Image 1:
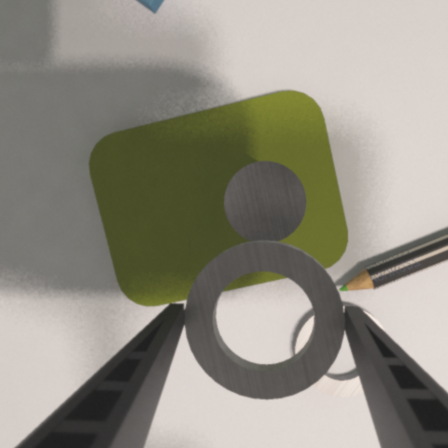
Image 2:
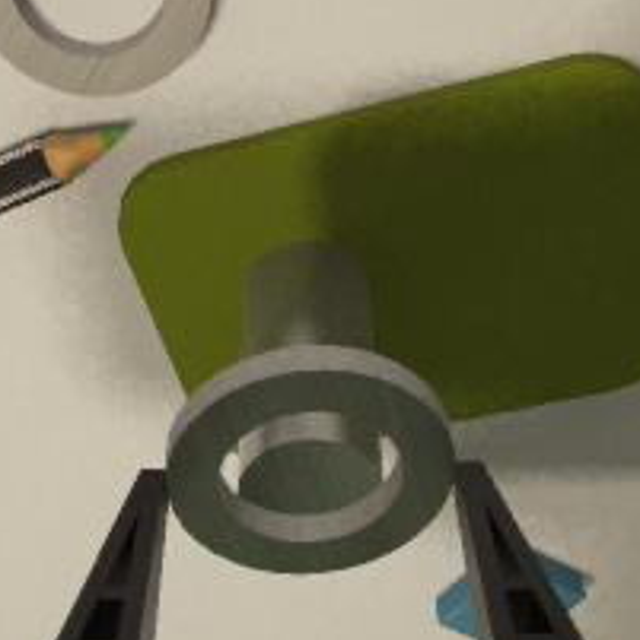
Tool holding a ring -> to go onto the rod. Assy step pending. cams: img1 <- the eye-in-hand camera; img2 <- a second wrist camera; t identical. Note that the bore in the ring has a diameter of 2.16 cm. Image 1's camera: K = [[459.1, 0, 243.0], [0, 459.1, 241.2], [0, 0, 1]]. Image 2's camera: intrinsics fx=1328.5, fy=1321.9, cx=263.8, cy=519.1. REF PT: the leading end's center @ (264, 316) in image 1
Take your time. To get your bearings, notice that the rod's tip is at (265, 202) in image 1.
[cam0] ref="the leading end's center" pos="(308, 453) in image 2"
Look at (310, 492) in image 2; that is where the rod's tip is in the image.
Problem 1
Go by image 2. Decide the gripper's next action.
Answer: Swing the ring's back end 3° left, pivoting on its leading end. Move the ring 24.8 mm to the far side. Then guide it straight on.
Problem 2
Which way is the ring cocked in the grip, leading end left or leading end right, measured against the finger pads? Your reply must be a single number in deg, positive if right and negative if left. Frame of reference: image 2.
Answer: -3
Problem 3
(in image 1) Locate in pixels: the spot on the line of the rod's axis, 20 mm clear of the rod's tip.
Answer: (265, 204)
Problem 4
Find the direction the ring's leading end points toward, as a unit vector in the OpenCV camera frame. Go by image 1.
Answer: [0.10, -0.09, 0.99]
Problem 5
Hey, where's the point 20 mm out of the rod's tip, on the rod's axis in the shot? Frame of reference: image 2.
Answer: (313, 600)
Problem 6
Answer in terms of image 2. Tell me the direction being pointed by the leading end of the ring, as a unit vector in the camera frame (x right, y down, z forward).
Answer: [-0.05, -0.73, 0.68]
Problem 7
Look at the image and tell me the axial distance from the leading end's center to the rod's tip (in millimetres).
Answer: 17.8
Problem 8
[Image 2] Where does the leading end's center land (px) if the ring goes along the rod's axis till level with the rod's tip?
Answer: (305, 358)
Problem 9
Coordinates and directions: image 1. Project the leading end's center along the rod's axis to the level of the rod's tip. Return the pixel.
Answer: (264, 298)
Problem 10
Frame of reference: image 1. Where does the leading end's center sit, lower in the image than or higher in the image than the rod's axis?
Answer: Lower
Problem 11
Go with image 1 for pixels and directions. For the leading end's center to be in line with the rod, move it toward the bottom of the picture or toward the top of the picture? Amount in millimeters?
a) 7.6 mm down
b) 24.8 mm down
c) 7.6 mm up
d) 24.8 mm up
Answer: d
